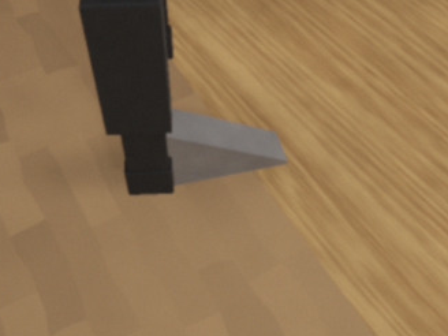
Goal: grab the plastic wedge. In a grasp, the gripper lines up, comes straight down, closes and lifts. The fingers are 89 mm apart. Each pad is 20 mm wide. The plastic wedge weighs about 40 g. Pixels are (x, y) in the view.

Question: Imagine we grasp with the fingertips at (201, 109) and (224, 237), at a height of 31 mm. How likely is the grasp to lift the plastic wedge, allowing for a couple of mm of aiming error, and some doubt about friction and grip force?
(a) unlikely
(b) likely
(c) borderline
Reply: c
